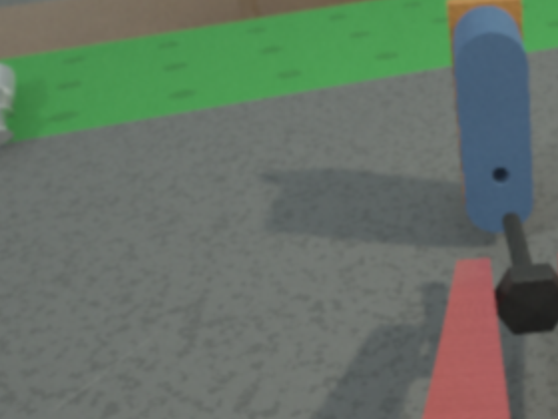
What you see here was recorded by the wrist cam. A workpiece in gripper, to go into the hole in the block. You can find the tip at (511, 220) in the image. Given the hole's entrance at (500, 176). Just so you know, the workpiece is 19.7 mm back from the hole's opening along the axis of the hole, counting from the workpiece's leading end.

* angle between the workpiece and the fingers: 14 deg
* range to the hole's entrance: 18.7 cm
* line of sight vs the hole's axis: 26 deg
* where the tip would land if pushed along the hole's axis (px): (505, 182)
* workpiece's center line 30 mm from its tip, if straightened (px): (522, 295)
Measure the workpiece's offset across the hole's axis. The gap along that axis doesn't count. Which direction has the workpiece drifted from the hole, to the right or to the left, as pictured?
It has drifted to the right.
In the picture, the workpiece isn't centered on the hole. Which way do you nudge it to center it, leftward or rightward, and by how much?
Leftward, 0.9 mm
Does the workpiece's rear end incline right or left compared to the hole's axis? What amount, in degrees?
right, 3 deg
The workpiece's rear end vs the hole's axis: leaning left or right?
right
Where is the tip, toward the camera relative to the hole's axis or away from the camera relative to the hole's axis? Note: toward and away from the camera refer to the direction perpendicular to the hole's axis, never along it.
away
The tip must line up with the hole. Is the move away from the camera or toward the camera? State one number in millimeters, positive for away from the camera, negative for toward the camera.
-1.9
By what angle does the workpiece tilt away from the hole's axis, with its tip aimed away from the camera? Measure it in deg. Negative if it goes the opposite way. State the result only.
-2
